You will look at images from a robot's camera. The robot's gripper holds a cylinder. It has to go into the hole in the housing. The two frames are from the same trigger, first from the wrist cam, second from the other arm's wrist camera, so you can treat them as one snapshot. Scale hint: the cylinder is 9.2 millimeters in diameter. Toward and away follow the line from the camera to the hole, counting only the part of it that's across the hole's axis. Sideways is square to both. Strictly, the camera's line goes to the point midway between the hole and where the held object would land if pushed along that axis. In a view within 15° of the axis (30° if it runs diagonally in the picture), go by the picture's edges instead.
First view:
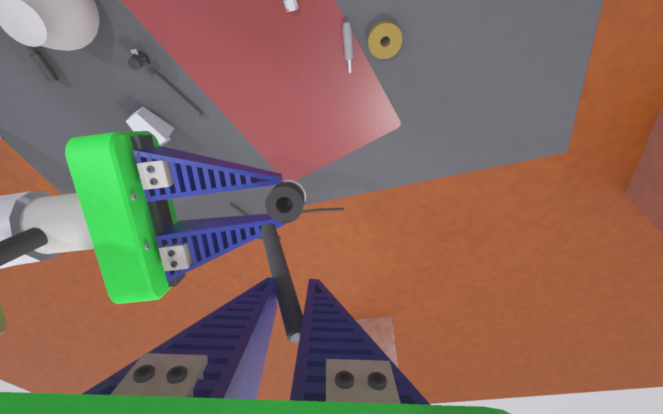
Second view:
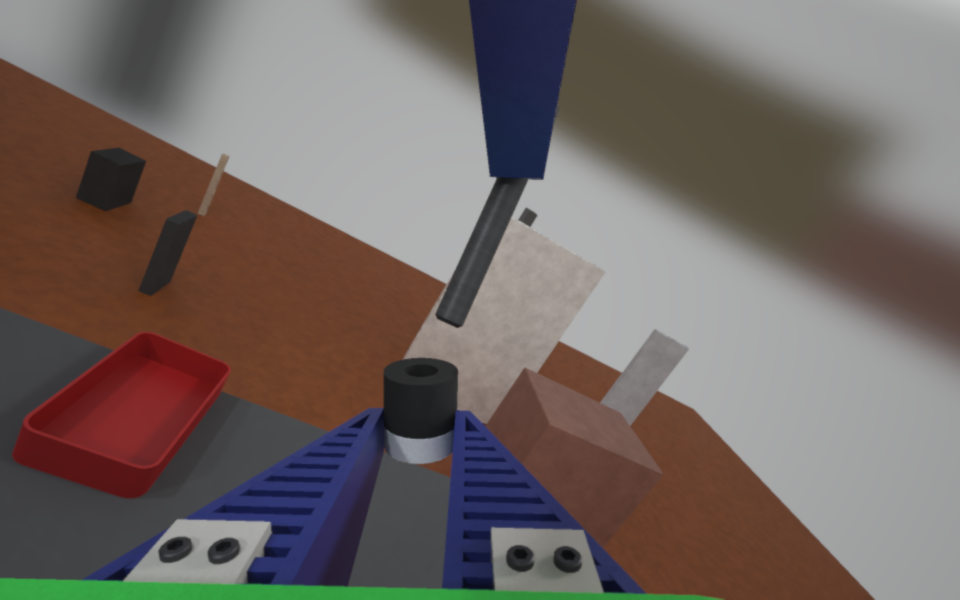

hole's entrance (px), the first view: [284, 205]
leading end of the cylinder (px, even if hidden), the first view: [268, 228]
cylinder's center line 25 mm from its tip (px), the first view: [275, 256]
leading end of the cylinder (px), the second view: [447, 323]
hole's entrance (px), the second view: [421, 370]
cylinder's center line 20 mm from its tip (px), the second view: [474, 264]
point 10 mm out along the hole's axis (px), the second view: [421, 341]
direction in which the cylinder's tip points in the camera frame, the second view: [-0.41, 0.91, -0.06]
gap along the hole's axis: 0.019 m
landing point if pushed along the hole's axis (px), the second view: [445, 381]
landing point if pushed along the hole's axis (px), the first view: [273, 219]

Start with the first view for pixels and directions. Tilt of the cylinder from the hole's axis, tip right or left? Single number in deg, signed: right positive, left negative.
-26

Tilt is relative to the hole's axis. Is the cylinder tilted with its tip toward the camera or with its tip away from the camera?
It's tilted 10° with its tip toward the camera.

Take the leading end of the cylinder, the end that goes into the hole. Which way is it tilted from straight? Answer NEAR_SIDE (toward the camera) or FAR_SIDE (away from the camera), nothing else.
NEAR_SIDE

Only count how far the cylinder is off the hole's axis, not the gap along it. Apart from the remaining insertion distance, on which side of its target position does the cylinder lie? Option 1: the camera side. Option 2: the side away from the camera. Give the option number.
2

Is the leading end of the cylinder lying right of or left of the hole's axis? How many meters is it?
0.002 m left
